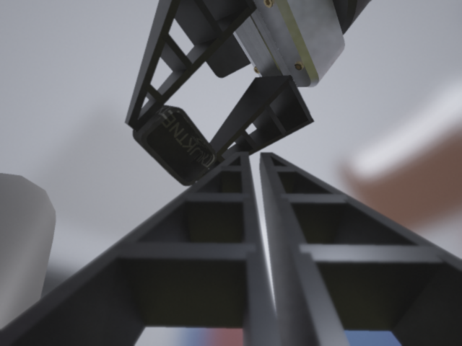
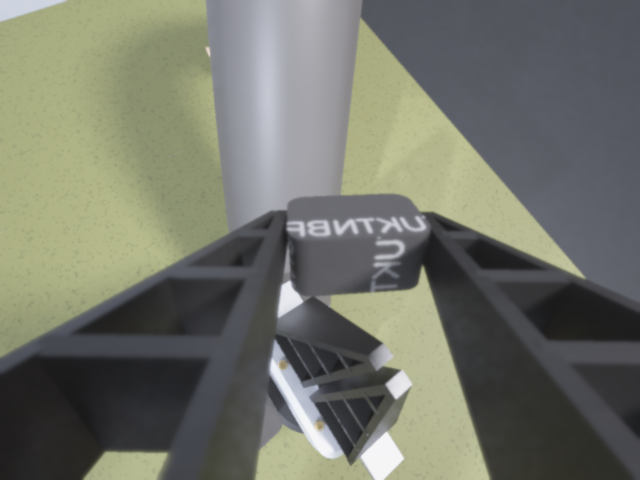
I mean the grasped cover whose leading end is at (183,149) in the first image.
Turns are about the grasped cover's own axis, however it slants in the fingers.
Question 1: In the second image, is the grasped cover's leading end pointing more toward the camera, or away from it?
away
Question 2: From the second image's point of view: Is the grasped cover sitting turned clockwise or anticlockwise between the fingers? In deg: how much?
anticlockwise, 7°
